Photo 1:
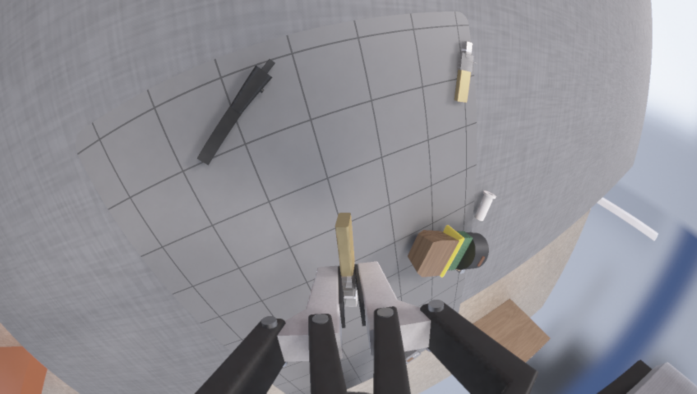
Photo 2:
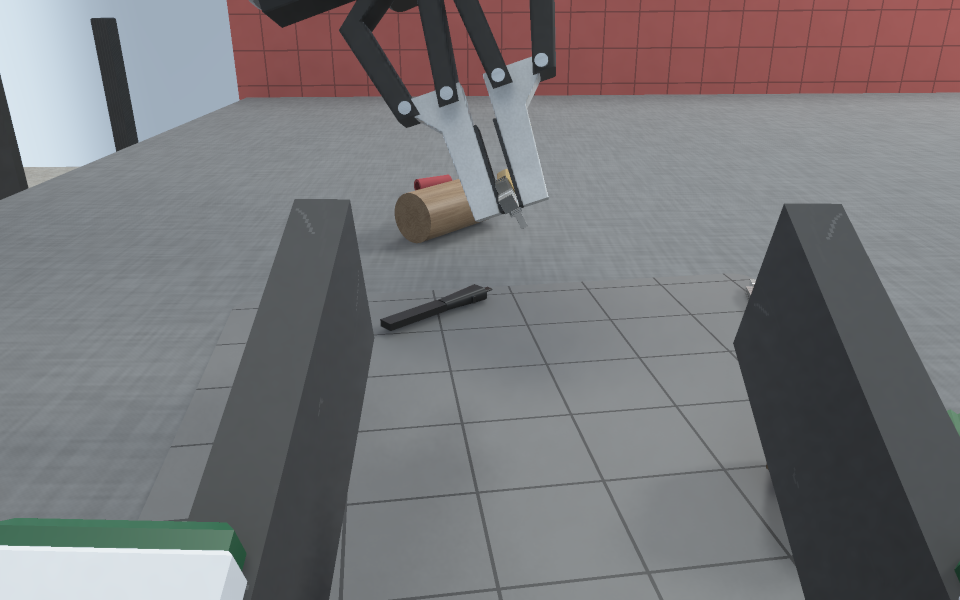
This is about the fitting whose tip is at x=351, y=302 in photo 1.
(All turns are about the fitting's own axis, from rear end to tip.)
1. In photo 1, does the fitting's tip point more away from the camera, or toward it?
away
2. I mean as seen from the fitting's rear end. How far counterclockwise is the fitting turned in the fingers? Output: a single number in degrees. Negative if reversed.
-10.0
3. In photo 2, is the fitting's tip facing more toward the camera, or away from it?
toward
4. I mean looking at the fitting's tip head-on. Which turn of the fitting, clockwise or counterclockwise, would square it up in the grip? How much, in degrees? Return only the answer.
clockwise, 10.0 degrees
